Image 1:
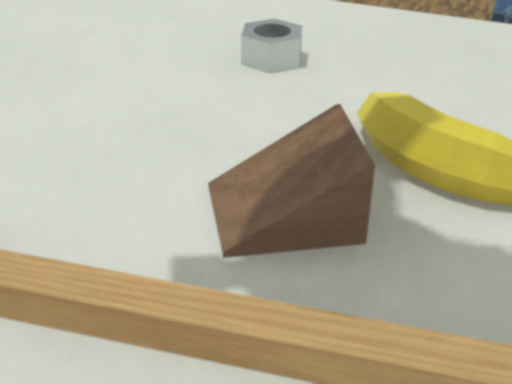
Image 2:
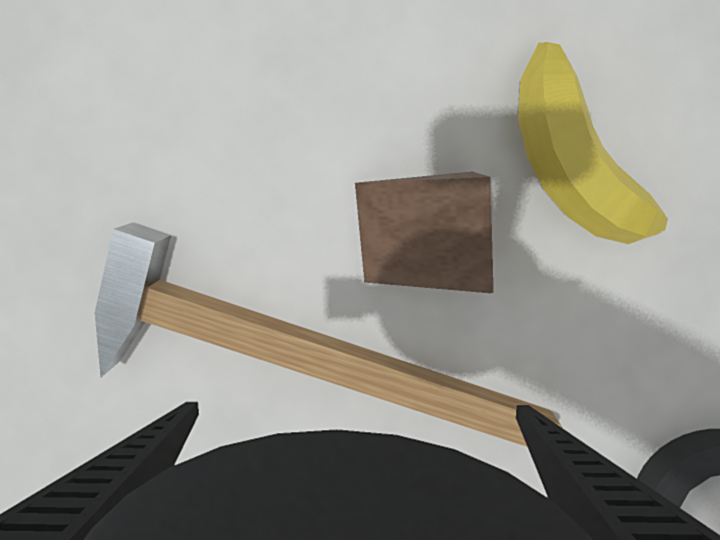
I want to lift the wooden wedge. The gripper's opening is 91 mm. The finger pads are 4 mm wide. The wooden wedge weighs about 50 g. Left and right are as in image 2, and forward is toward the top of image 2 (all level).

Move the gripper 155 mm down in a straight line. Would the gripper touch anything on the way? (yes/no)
yes
